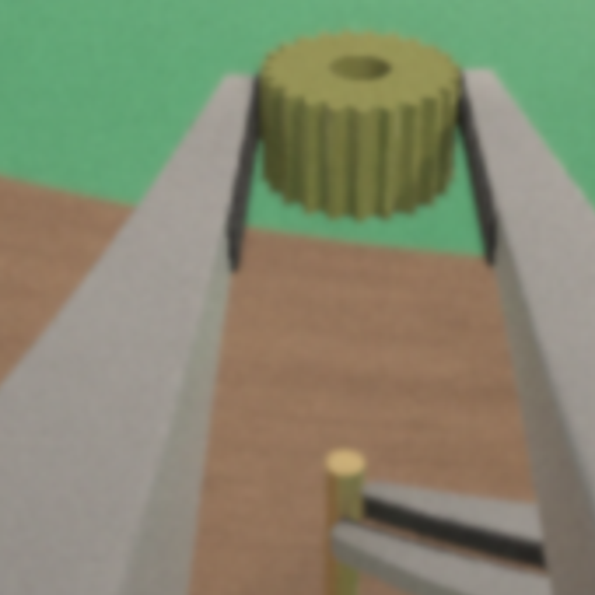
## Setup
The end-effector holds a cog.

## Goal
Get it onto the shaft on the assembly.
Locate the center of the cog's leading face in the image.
(357, 172)
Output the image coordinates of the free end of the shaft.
(345, 462)
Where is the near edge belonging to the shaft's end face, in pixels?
(344, 474)
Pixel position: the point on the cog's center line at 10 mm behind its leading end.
(359, 105)
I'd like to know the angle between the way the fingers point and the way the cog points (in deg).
90
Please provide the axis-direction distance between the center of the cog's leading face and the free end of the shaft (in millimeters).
58.0
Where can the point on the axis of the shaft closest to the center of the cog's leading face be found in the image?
(355, 160)
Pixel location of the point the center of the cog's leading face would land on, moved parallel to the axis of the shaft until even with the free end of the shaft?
(346, 477)
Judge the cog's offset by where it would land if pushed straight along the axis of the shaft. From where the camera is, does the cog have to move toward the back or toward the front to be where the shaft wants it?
back
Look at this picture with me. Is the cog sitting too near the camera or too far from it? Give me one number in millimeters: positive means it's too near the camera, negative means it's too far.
+3.4 mm
